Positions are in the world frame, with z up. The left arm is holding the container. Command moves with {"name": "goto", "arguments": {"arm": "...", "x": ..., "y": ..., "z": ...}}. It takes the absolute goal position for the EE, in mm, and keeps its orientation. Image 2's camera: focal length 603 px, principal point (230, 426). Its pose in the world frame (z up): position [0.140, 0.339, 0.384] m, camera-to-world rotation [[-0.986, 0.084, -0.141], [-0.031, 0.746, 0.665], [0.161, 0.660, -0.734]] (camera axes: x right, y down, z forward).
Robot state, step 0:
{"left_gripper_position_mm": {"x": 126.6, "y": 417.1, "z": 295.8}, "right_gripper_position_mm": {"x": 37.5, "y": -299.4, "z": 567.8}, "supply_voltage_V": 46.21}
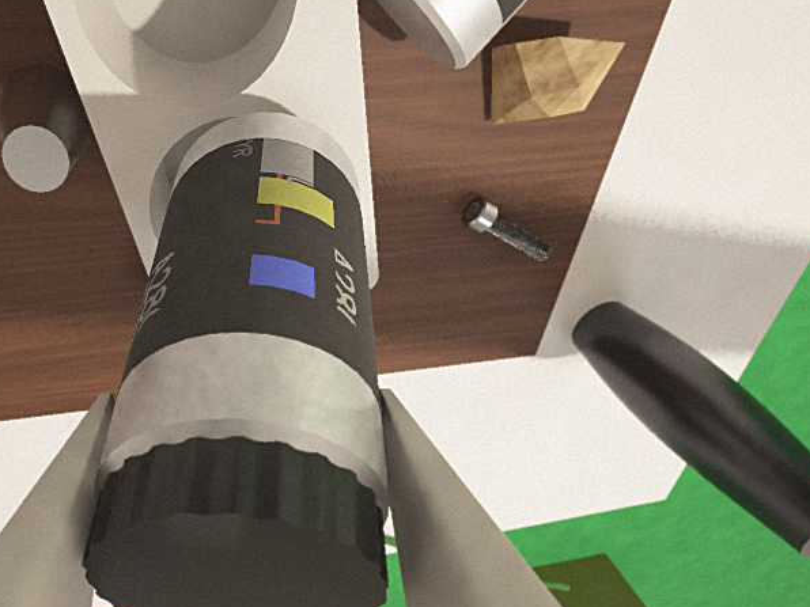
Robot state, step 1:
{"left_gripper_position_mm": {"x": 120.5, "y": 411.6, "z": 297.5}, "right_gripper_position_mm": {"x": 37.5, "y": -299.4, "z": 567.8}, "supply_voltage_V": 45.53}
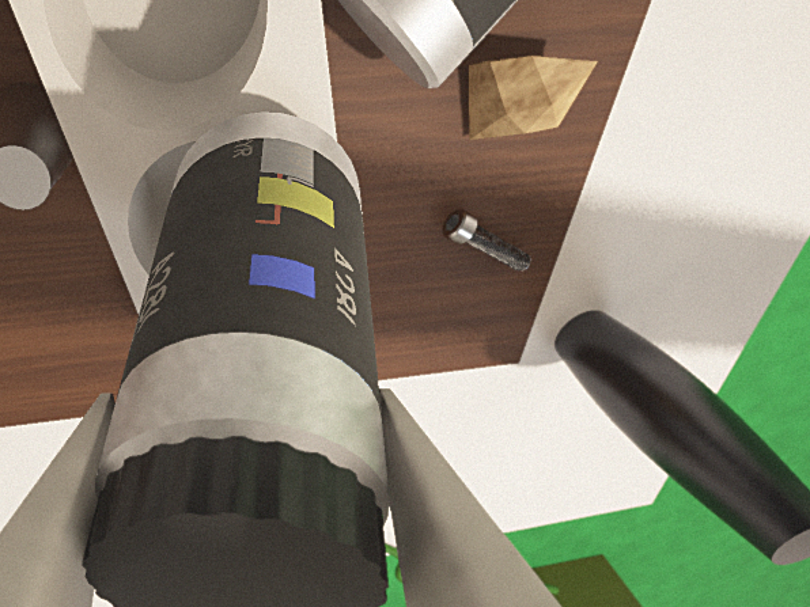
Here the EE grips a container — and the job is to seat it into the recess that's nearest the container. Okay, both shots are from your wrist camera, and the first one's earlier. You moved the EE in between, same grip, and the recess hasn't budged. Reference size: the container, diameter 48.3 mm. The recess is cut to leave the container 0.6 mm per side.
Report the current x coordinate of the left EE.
120.5 mm
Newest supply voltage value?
45.53 V
